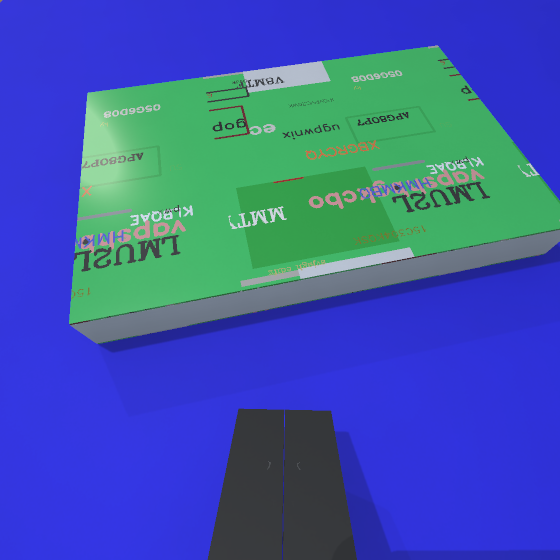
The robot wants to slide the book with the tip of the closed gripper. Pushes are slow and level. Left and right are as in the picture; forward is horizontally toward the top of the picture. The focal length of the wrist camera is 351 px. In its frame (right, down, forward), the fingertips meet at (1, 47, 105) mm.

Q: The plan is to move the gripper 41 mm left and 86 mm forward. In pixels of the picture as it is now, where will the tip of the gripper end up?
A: (184, 213)

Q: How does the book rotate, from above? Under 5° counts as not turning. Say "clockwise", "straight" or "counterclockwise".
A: clockwise

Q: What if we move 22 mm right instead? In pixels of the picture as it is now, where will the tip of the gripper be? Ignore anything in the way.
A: (356, 438)
